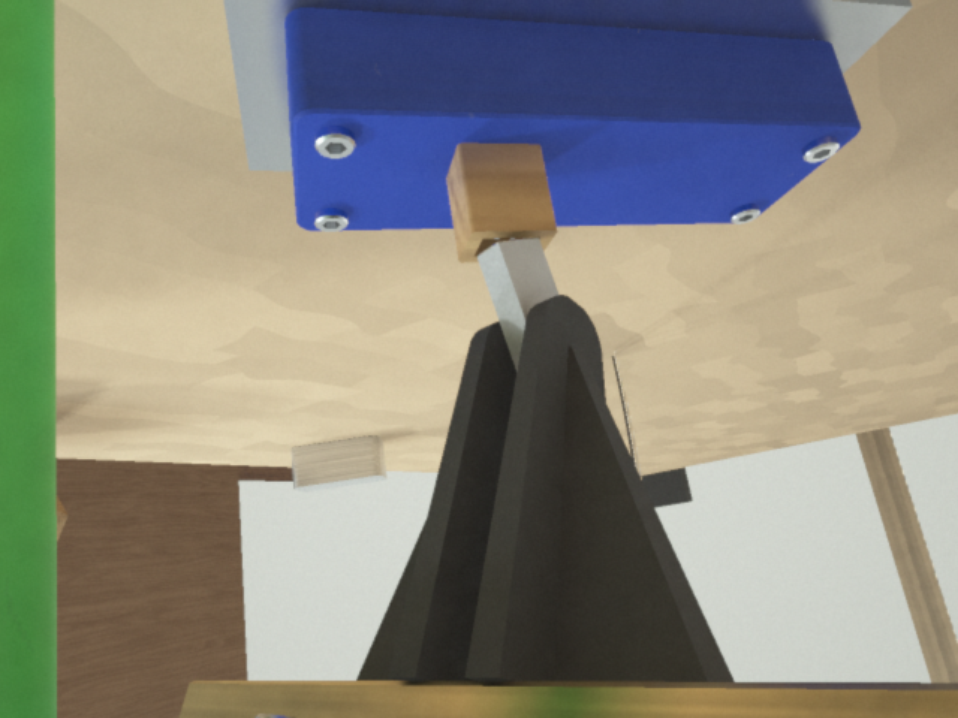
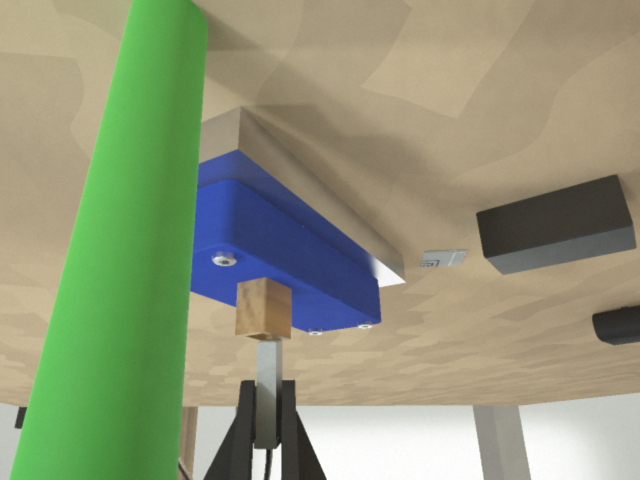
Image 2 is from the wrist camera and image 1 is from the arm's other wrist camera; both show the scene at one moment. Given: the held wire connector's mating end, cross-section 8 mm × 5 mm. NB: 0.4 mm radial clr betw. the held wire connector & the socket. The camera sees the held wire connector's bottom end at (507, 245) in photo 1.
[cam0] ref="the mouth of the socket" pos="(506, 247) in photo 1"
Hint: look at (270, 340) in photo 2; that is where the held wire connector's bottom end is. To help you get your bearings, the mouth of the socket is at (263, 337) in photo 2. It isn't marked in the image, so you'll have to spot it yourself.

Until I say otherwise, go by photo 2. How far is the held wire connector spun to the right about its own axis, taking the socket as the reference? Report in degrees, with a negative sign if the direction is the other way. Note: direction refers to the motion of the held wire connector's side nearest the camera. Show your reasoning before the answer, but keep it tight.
Across its tip, its midline runs from (260, 340) to (279, 340)
Matched to the socket, that would run from (262, 340) to (278, 340)
So it's rolled about 22° to the right
So: 22
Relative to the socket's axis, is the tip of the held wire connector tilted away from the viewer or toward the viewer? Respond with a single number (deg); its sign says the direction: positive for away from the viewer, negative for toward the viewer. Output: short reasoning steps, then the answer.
If it were straight, the held wire connector would be seen about 79° from end-on
It's seen about 94° from end-on
Its tail end leans 94 - 79 = 15° away from the viewer, so its tip points toward the viewer
So: -15
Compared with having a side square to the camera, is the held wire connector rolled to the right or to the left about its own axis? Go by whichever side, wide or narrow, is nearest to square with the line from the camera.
left
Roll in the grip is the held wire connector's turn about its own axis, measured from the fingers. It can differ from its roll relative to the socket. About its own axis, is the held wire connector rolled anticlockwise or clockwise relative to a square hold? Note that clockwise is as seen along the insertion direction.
anticlockwise
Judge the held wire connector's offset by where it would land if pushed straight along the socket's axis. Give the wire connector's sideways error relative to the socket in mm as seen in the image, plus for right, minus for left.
+1.7 mm
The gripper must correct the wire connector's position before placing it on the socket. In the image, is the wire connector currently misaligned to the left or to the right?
To the right
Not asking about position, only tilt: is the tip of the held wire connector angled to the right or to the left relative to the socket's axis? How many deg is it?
left, 1 deg
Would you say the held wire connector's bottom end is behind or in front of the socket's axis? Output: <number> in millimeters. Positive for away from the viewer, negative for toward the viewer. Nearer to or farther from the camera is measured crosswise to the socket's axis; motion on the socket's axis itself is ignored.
-2.3
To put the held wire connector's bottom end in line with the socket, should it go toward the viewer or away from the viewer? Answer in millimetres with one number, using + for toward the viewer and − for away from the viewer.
-2.3
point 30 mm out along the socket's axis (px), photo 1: (541, 447)
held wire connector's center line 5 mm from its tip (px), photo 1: (519, 278)
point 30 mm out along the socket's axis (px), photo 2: (259, 462)
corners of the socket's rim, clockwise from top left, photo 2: (244, 336), (262, 333), (281, 339), (264, 341)
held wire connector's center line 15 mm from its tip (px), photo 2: (269, 400)
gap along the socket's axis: 1.2 mm
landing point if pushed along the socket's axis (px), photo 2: (270, 335)
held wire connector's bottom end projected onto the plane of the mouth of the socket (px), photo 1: (506, 238)
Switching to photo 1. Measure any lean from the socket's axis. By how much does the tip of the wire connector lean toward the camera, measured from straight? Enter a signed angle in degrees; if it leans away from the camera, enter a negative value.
12°
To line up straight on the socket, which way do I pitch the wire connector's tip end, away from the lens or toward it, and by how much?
Away from the lens, 12°
